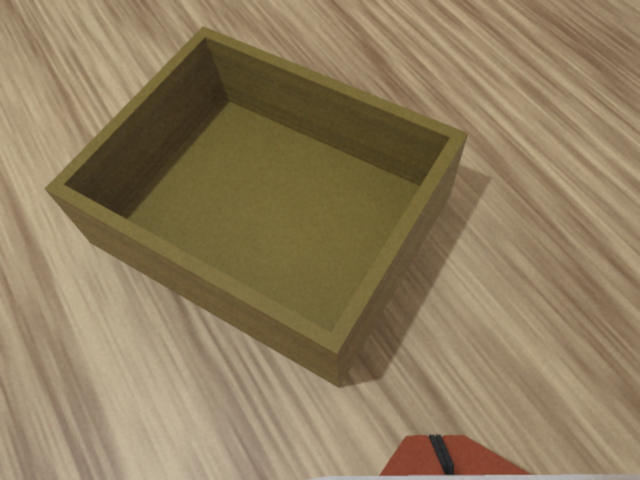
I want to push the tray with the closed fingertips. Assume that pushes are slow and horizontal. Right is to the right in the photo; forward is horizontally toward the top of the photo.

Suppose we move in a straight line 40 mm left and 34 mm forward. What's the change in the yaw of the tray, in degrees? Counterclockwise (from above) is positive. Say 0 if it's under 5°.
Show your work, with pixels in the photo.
The push goes from [435, 457] to [288, 336].
In the photo, it goes mostly left.
The center of mass is at [267, 199]. Projected to the push's height, it's at [269, 208].
The push's line passes below the center of mass.
Pushing left, below the center of mass, turns it clockwise.
Answer: -13
